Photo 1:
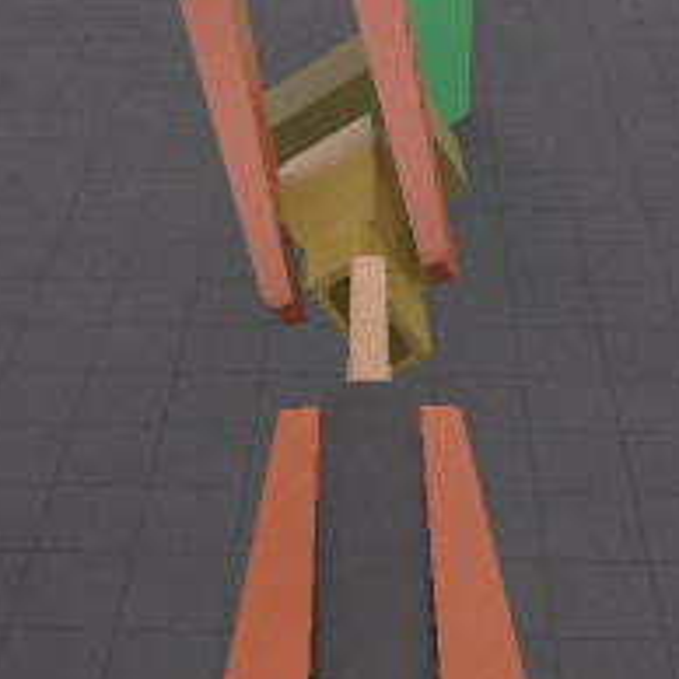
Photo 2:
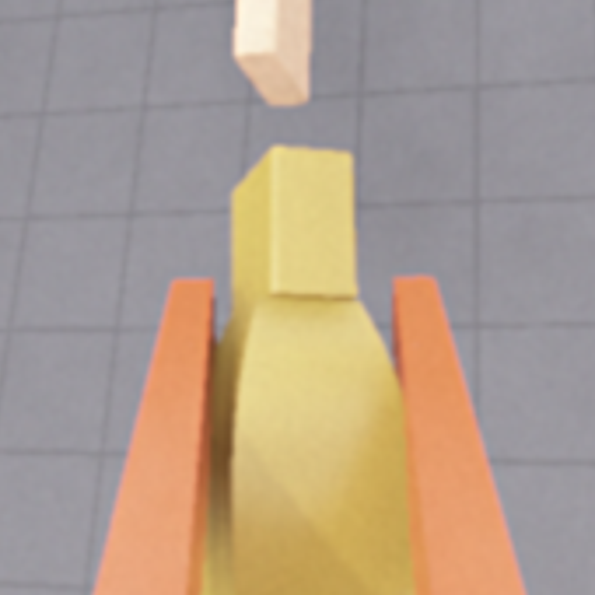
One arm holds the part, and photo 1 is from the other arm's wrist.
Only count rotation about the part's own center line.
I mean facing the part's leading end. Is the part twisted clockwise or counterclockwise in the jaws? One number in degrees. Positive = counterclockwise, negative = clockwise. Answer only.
16
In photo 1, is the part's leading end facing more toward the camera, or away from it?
toward
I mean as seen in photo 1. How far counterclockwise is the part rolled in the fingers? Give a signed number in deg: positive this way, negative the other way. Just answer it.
16
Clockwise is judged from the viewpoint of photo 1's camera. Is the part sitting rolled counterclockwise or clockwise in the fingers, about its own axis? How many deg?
counterclockwise, 16°
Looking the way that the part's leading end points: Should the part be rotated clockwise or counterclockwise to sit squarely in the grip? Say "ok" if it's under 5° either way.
counterclockwise
